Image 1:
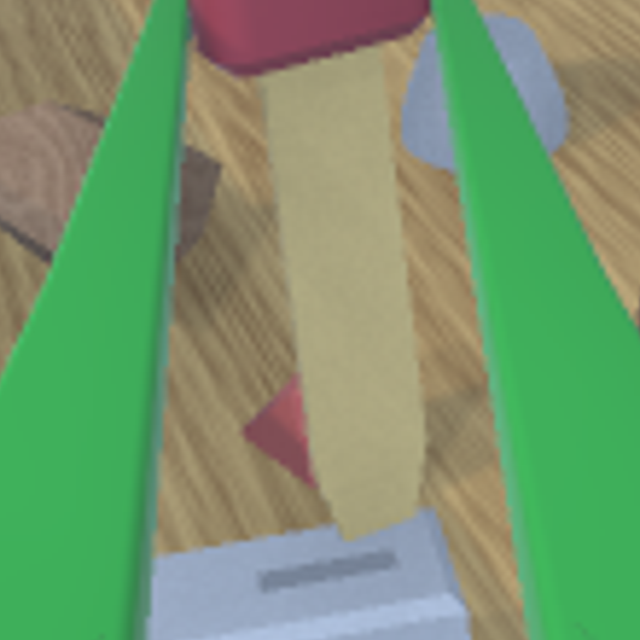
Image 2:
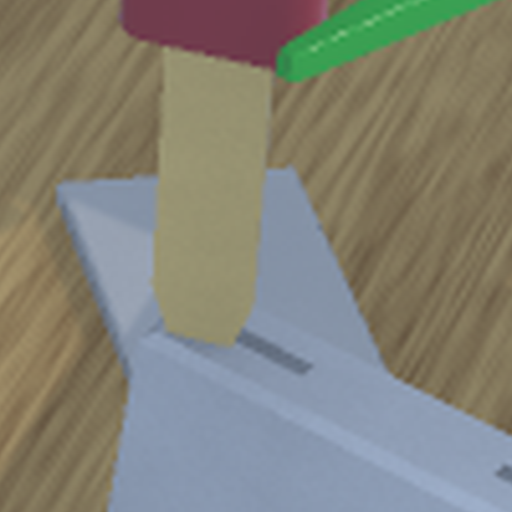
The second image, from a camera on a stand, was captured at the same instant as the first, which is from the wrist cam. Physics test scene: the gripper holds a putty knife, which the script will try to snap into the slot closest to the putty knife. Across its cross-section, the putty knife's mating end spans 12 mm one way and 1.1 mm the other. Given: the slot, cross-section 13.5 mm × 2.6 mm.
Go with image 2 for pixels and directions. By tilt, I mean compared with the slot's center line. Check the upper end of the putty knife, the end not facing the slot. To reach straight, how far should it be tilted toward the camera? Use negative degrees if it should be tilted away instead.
-10°
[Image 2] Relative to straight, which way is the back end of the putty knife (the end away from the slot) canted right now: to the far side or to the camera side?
Camera side
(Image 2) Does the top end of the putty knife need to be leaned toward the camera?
No
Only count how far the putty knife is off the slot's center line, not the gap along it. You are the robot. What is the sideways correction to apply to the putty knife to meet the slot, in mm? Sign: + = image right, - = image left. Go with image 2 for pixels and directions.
+7.0 mm
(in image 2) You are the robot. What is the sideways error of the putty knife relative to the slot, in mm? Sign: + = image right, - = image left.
-7.0 mm
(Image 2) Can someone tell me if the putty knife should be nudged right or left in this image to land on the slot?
It should be nudged right.
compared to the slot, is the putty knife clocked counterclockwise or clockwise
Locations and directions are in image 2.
counterclockwise
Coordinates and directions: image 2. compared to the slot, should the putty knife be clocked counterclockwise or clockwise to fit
clockwise
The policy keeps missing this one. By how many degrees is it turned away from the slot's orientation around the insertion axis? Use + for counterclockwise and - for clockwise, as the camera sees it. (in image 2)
17°
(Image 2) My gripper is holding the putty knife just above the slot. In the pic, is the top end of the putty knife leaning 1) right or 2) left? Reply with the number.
2
